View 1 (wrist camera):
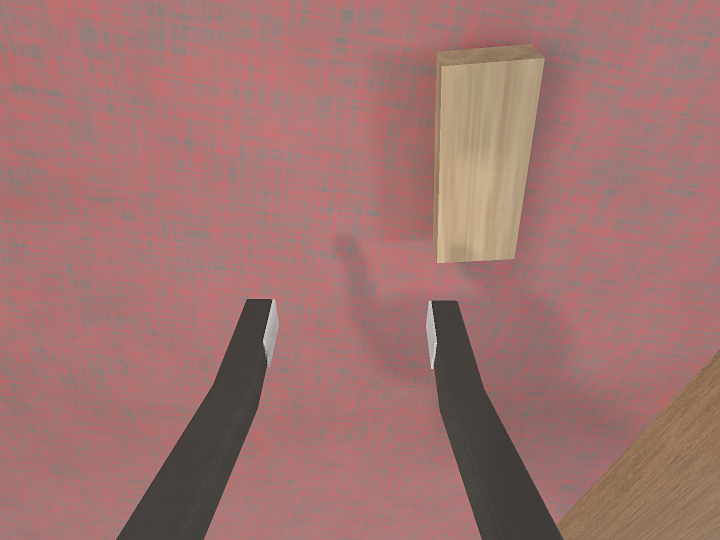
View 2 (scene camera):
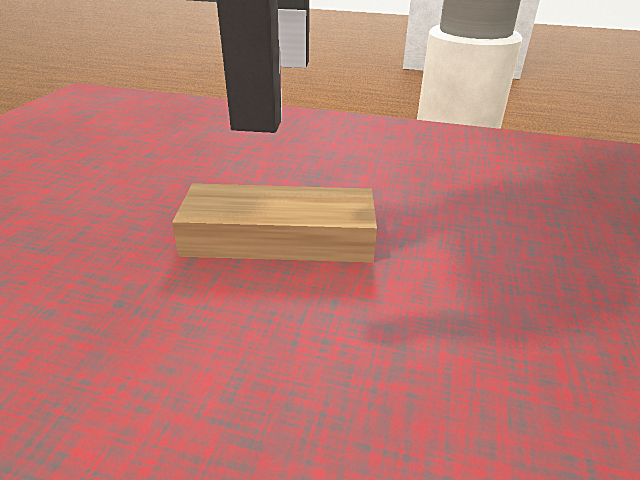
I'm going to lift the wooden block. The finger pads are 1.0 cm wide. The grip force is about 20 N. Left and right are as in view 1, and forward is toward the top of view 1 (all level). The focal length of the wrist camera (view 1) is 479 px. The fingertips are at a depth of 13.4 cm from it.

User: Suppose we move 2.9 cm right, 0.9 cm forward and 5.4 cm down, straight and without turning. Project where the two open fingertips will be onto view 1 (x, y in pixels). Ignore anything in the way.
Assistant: (379, 187) and (498, 188)

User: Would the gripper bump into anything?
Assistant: No

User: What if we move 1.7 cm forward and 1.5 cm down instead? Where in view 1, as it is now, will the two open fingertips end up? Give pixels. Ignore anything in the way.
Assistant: (278, 232) and (427, 233)

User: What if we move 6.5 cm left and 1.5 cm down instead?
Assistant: (74, 274) and (211, 276)
